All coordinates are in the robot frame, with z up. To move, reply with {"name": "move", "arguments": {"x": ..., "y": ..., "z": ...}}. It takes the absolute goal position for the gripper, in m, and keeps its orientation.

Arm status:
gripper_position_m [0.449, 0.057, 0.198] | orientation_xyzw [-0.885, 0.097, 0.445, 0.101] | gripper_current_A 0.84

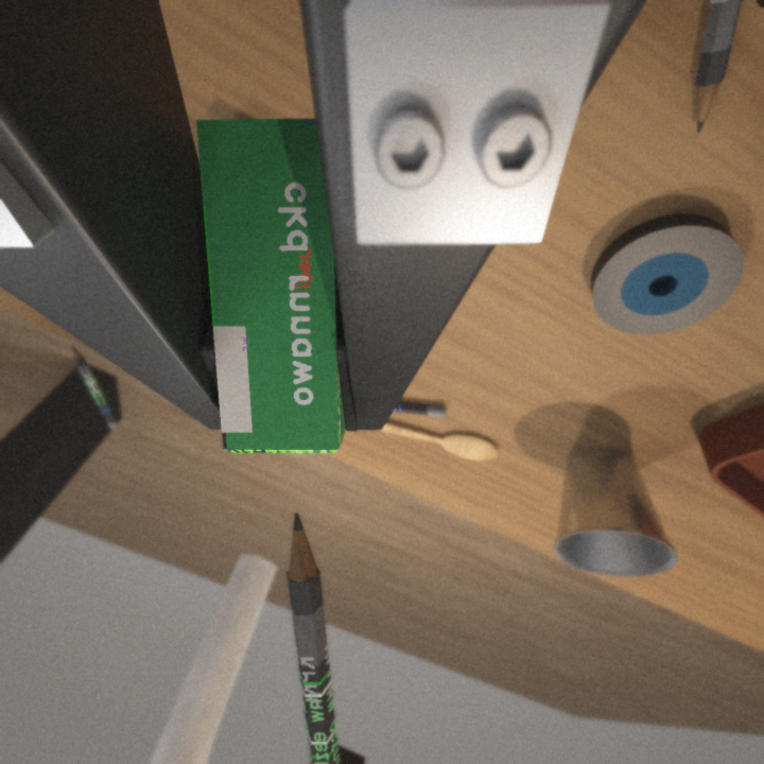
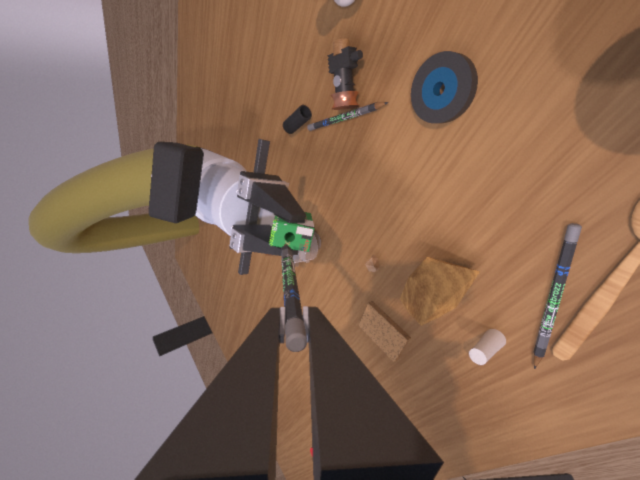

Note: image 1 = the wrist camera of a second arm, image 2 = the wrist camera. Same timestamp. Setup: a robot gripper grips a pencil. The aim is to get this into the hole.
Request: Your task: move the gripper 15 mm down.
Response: {"name": "move", "arguments": {"x": 0.449, "y": 0.057, "z": 0.183}}
